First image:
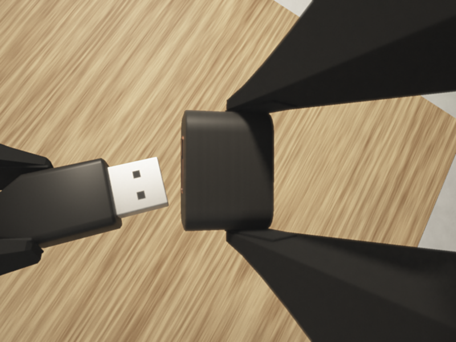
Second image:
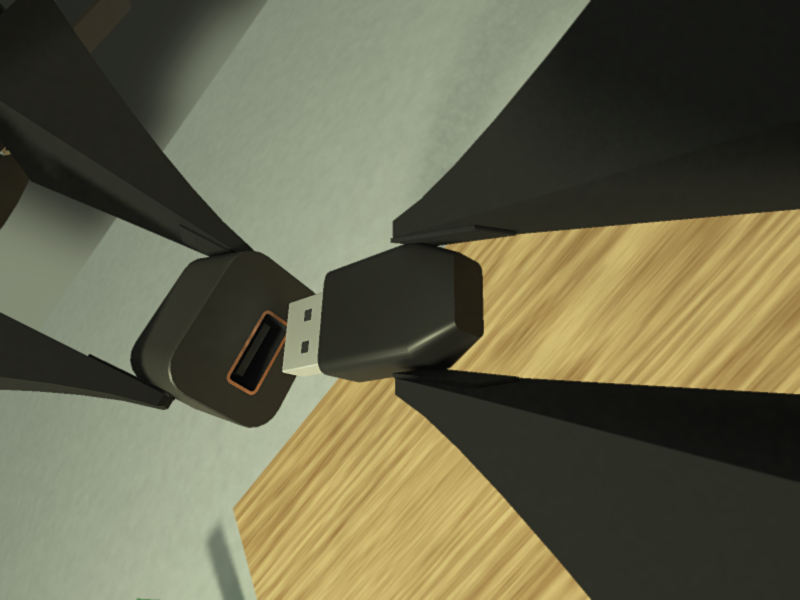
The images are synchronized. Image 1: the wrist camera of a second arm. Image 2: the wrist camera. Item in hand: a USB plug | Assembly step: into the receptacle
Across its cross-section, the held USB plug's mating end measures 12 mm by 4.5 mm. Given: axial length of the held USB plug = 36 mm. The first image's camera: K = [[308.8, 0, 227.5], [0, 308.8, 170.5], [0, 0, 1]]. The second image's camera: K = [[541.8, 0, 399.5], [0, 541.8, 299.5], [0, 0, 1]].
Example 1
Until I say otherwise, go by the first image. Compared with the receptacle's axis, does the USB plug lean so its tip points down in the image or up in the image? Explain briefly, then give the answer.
Tip at (163,181)
30 mm back along its center line: (31,212)
If it were straight, that would be at (29,181)
The difference has a component of 30.4 px down in the image
At about 4.39 px/mm, that's 30.4 / 4.39 = 6.9 mm
Its rear end leans asin(6.9 / 30) = 13° that way, so its tip points up in the image
Answer: Up
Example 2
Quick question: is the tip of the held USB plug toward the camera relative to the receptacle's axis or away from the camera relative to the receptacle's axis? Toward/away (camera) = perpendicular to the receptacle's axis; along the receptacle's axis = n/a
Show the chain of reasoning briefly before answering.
The first image: tip at (163,181), receptacle at (182,164)
The second image: tip at (295,339), receptacle at (259,352)
Let g be the gap along the axis, d the offset away from the first image's camera, and s the offset downward in the first image
s ≈ 4.1 mm
In the first image it looks 4.7 mm out along the axis: 1.0 g + 0.05 d = 4.7
In the second image it looks 5.5 mm out along the axis: 0.48 g + 0.82 d + 0.32 s = 5.5
Solving: g = 4.6 mm, d = 2.4 mm
Answer: Away
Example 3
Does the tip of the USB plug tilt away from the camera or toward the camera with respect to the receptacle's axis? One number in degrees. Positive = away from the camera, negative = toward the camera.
1
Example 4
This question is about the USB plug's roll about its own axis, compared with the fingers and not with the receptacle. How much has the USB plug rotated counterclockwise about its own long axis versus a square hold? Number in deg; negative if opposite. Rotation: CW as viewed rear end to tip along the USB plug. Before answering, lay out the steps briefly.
Across its tip, its midline runs from (157,159) to (168,204)
Square in the fingers, that would run from (158,162) to (168,202)
So it's rolled about 16° clockwise
Answer: -16
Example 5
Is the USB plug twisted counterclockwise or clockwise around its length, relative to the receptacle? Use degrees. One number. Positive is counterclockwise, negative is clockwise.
18
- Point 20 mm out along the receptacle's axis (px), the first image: (94,164)
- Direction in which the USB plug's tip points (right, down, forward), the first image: [0.95, -0.23, 0.21]
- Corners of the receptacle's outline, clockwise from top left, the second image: (266,312), (289,327), (253,393), (228,378)
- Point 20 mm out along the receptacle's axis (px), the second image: (328,361)
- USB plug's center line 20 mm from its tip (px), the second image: (380,317)
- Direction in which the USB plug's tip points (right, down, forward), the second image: [-0.74, 0.21, 0.64]
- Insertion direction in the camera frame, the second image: [-0.68, 0.00, 0.74]
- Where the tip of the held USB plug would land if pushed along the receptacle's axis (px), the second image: (282,338)
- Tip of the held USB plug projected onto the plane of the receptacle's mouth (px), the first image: (181,181)
